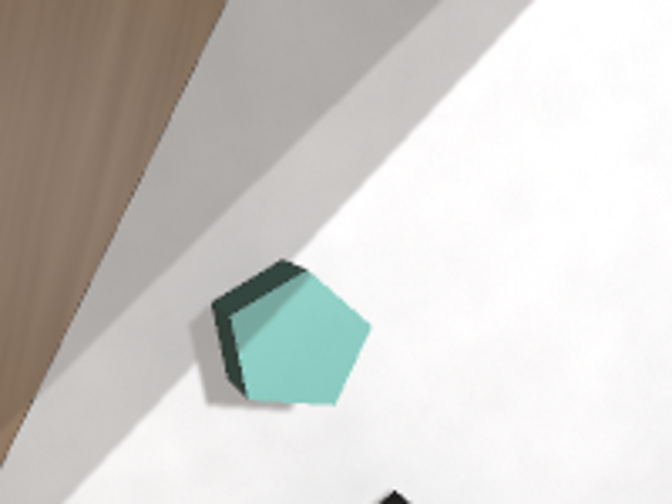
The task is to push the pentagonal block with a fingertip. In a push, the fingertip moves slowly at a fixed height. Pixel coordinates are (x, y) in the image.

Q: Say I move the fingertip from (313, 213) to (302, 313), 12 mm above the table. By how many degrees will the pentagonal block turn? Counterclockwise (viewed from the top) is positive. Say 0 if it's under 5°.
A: 0
